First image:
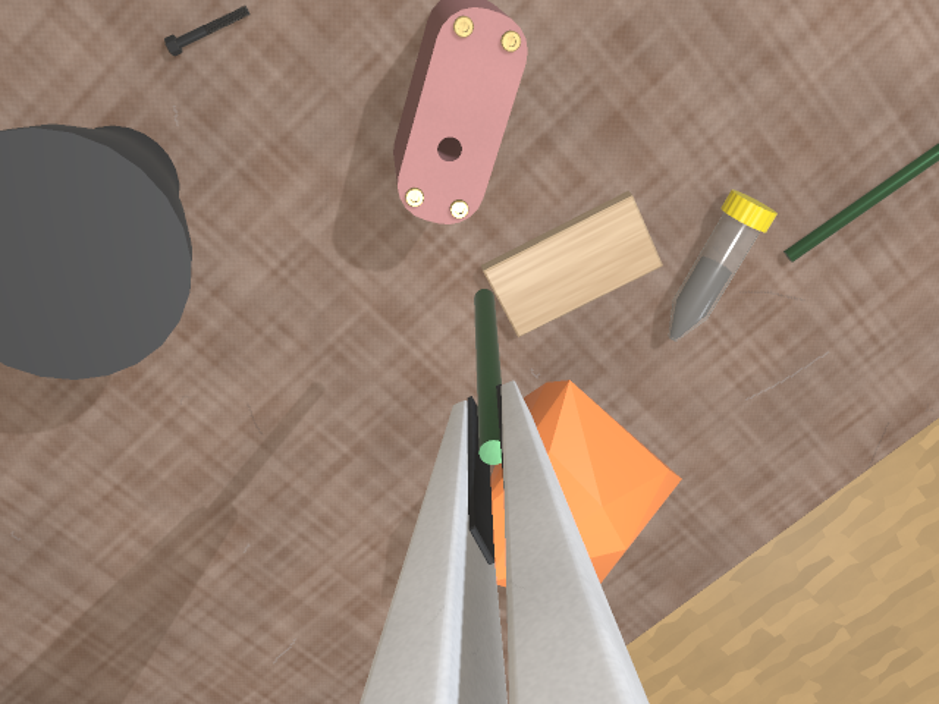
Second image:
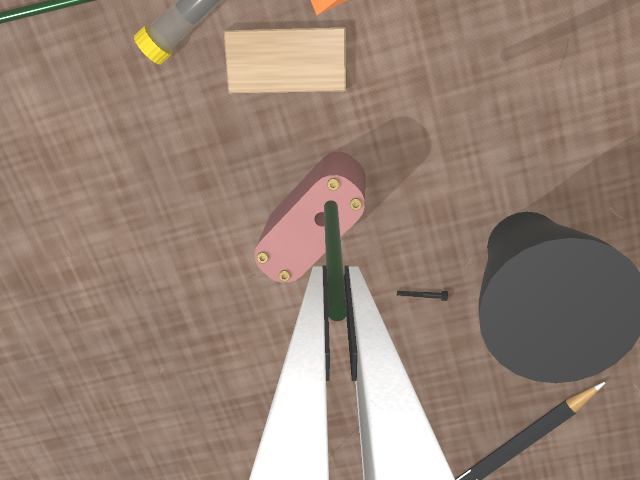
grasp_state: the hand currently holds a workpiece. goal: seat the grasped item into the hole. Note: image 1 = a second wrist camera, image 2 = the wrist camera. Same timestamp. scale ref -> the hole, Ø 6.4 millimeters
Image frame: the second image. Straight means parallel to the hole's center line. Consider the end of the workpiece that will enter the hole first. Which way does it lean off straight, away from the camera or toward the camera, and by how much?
Toward the camera, 2.0°
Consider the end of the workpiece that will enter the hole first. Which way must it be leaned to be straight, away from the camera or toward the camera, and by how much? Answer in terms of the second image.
Away from the camera, 2.0°
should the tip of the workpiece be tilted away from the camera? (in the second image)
yes
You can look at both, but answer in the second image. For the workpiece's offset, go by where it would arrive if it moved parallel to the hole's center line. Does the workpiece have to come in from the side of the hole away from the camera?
No
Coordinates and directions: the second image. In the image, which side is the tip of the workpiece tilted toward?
Left
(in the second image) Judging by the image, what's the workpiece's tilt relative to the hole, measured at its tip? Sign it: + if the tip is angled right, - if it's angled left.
-5.0°
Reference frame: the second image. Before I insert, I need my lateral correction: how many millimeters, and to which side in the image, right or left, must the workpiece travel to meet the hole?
2.3 mm, left
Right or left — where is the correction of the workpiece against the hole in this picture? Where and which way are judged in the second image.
Left
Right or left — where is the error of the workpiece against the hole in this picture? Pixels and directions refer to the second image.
Right
